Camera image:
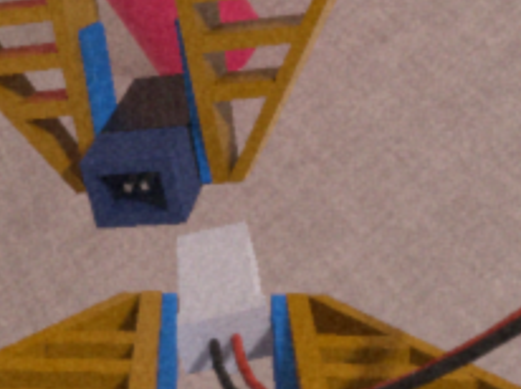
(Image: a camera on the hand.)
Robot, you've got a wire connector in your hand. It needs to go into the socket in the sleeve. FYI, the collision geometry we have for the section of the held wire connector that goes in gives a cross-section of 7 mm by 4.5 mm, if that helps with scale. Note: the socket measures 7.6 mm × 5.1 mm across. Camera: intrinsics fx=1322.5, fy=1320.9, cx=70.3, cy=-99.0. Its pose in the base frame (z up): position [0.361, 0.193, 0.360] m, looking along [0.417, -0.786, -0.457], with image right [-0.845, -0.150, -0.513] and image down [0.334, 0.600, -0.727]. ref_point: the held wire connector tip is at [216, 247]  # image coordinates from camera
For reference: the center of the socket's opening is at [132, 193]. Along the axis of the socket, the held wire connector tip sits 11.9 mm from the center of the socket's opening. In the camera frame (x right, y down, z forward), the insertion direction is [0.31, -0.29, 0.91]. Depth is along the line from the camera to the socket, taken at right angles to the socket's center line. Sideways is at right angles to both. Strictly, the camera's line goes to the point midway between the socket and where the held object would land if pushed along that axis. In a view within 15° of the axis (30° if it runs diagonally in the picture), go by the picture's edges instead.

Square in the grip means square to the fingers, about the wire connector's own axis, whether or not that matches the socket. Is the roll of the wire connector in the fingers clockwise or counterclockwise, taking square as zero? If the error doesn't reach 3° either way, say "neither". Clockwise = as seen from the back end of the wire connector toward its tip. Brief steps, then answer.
Across its tip, its midline runs from [182, 255] to [250, 239]
Square in the fingers, that would run from [181, 247] to [251, 247]
So it's rolled about 14° counterclockwise
Final answer: Counterclockwise

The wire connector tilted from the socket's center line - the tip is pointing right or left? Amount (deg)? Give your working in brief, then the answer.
Tip at [216, 247]
10 mm back along its center line: [221, 301]
If it were straight, that would be at [194, 303]
The difference has a component of 23.6 px right
At about 10.95 px/mm, that's 23.6 / 10.95 = 2.2 mm
Its back end leans asin(2.2 / 10) = 13° that way, so its tip points left
Final answer: 13° left

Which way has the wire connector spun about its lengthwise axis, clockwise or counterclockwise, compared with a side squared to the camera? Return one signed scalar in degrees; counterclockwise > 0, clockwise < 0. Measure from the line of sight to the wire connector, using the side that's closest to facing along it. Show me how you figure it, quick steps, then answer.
Across its tip, its midline runs from [182, 255] to [250, 239]
Square to the camera, that would run from [181, 249] to [251, 244]
So it's rolled about 10° counterclockwise
Final answer: 10

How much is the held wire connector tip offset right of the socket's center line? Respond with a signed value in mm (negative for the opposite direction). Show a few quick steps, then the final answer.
Tip at [216, 247], socket at [132, 193]
Gap along the axis ≈ 11.9 mm
Pushed straight in, it lands at [239, 189]
Its miss has a component of 94.9 px right
Scale that way ≈ 9.19 px/mm
Offset = 94.9 / 9.19 = 10.3 mm
Final answer: 10.3

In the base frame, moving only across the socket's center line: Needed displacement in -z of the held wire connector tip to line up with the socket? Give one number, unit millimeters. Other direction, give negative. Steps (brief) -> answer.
Move right ≈ -10.3 mm, along [-0.69, 0.25, -0.68]
Move away from the camera ≈ 6.7 mm, along [0.73, 0.26, -0.63]
z: -10.3 × -0.68 + 6.7 × -0.63 = 2.8 mm
Final answer: -2.8

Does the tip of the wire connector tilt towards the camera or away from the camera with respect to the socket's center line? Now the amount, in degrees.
8° away

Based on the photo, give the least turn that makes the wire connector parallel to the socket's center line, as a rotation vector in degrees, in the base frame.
[4, 5, -13]

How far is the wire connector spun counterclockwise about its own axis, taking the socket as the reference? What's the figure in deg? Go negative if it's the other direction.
3

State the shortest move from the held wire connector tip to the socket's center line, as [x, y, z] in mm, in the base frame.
[11.9, -0.8, 2.8]

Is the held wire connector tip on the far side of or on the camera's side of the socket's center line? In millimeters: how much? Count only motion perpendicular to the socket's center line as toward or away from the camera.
6.7 mm to the camera's side

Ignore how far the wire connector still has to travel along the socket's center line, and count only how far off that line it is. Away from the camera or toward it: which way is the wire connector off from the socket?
toward
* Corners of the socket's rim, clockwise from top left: [95, 175], [159, 170], [169, 211], [106, 215]
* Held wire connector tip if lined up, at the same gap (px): [101, 250]
